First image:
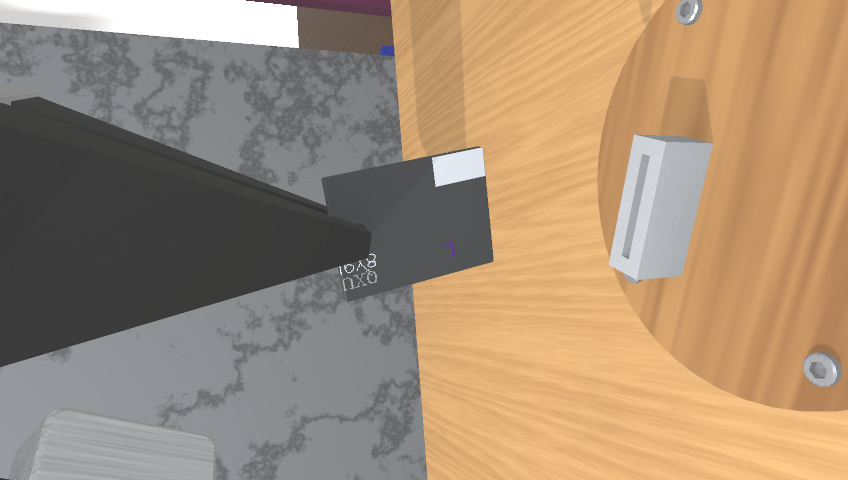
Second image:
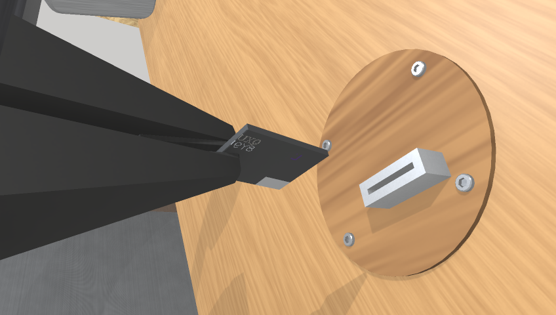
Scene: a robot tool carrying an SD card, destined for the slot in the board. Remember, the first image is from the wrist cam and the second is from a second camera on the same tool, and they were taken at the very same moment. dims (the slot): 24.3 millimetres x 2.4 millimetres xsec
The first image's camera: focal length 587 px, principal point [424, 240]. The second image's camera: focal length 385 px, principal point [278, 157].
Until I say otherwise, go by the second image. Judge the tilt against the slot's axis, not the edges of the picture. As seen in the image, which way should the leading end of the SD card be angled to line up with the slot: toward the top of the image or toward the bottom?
top

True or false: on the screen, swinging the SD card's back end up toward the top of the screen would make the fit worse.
True

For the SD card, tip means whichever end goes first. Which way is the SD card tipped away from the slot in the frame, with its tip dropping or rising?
dropping

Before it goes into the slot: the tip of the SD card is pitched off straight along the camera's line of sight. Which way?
Away from the lens

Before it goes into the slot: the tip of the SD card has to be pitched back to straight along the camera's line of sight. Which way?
Toward the lens

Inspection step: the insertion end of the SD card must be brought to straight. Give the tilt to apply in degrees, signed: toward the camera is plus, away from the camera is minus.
10°

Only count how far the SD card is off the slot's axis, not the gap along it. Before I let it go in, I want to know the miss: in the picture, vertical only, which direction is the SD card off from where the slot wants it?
Down

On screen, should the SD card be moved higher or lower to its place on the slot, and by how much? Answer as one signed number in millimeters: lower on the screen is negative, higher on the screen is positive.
+0.7 mm

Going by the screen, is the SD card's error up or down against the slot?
The error is down on the screen.

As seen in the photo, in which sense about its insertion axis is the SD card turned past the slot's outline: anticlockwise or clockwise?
anticlockwise

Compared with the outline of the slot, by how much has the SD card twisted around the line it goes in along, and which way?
Anticlockwise, 4°.

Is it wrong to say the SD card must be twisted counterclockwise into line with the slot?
Yes

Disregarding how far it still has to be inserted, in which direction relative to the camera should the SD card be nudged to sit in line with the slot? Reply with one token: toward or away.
toward
